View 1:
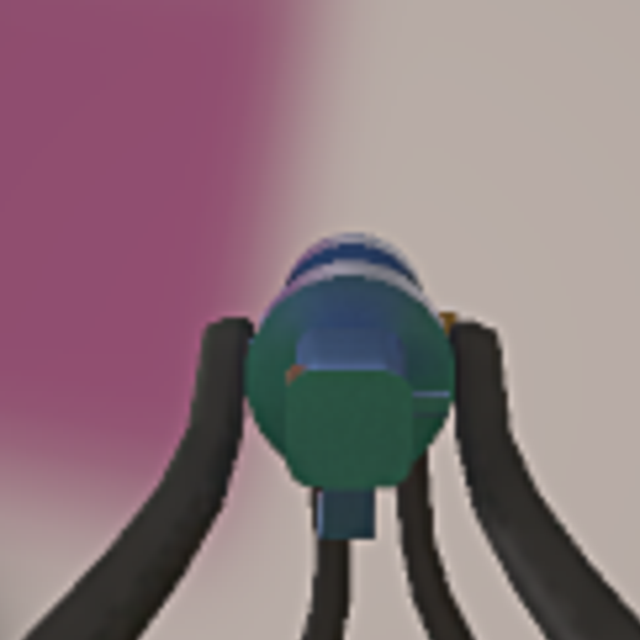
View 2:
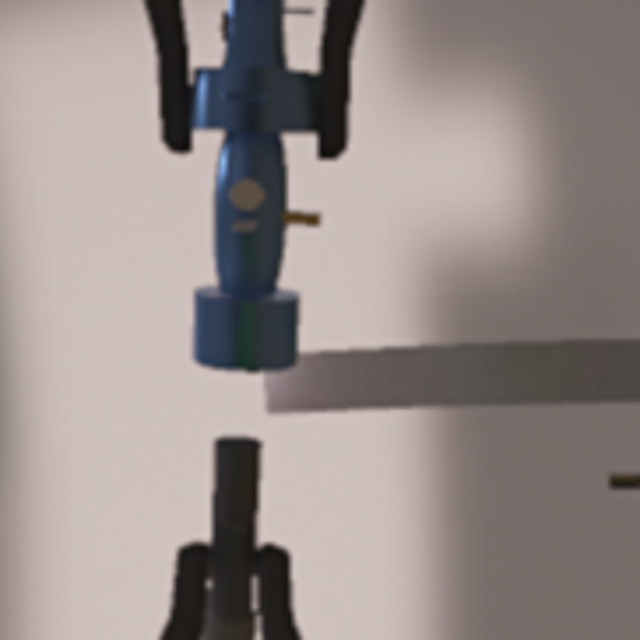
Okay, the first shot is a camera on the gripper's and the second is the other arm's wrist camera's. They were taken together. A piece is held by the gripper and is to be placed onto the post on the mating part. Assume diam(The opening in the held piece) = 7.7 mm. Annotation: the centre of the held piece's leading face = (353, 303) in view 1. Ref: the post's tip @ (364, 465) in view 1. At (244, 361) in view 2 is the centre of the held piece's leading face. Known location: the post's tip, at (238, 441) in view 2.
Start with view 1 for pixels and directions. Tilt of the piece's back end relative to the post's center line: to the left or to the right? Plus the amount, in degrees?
0°

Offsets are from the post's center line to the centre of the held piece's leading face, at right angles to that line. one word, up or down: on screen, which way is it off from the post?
up

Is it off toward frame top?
Yes

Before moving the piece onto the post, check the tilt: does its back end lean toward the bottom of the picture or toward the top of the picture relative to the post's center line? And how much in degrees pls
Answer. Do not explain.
0°
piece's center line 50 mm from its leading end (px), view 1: (350, 386)
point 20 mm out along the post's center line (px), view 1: (365, 509)
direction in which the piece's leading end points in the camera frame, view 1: [0.02, -0.20, 0.98]
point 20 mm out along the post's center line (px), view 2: (244, 305)
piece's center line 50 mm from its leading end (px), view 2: (256, 53)
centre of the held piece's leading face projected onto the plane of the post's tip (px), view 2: (242, 403)
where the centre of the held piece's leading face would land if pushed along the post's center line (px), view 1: (353, 294)
